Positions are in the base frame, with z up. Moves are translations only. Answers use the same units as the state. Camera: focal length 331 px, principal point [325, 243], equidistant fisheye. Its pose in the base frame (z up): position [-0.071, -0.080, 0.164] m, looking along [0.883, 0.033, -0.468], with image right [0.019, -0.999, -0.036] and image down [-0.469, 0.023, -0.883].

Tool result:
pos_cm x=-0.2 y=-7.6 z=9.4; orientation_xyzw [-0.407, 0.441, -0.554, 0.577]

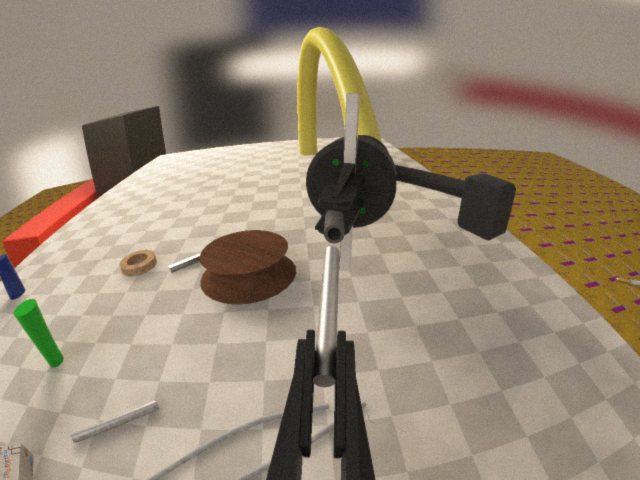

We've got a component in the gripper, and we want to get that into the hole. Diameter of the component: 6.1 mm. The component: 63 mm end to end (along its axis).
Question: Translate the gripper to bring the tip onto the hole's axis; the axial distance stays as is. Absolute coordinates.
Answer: x=-0.2 y=-7.7 z=9.5
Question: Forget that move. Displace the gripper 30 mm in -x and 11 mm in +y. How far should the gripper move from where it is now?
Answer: x=-3.0 y=1.1 z=0.0
